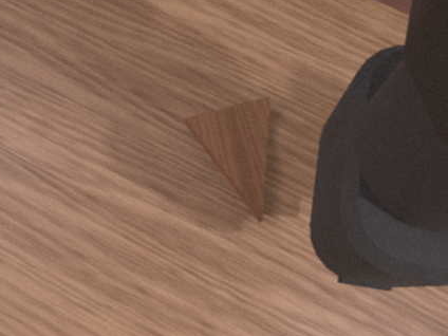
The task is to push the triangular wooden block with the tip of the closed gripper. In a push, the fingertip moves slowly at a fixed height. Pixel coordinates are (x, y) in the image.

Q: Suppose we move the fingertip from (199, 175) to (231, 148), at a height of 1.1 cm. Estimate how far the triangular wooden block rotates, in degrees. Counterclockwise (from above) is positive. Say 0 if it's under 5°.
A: 0
